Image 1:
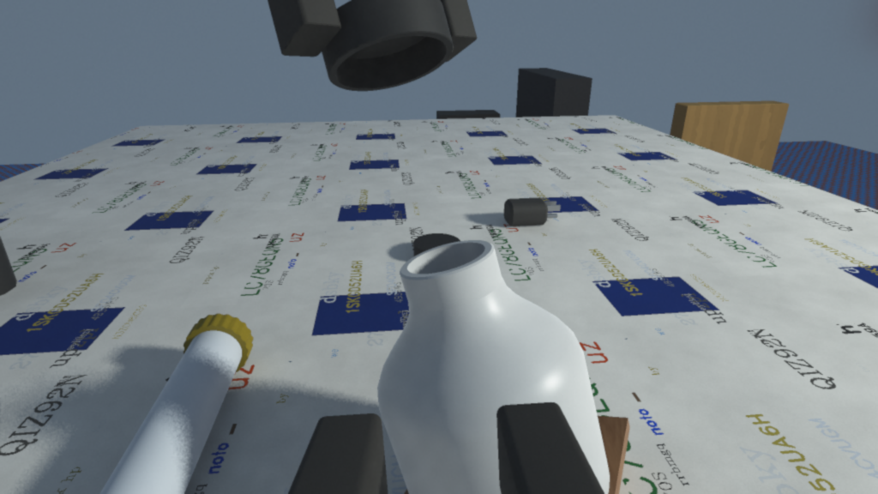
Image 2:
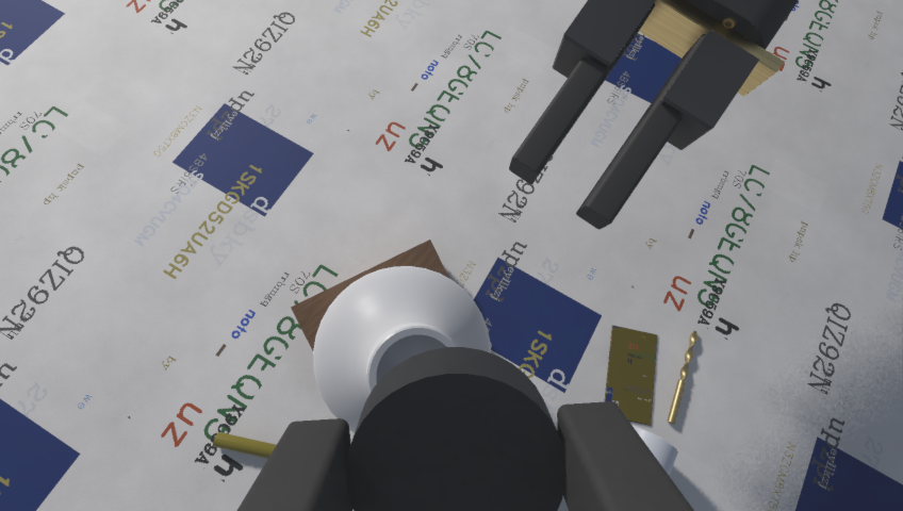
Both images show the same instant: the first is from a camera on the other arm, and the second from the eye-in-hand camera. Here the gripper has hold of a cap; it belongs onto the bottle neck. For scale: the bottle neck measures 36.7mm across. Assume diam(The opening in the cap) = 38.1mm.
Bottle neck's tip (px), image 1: (445, 257)
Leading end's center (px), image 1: (391, 64)
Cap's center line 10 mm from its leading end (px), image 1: (384, 36)
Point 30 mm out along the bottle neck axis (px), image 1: (424, 180)
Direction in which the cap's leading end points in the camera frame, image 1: [0.26, 0.97, -0.02]
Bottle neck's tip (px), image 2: (417, 375)
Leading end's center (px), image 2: (454, 437)
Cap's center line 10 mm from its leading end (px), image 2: (456, 465)
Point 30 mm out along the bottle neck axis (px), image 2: (429, 395)
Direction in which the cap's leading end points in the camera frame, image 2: [-0.02, -0.18, 0.98]
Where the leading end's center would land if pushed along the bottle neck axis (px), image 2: (417, 374)
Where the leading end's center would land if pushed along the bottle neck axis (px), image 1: (446, 257)
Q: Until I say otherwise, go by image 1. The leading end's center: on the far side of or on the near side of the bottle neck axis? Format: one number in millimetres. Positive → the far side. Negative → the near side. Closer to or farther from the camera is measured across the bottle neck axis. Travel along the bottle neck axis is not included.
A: 0
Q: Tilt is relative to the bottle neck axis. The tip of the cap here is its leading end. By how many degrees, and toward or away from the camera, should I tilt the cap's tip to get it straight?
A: 17 degrees, away from the camera.
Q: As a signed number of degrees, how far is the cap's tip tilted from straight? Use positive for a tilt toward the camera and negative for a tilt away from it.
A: +17°
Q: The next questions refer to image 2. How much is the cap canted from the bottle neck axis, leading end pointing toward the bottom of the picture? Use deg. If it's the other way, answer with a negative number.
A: -13
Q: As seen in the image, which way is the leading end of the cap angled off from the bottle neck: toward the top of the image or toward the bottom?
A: top
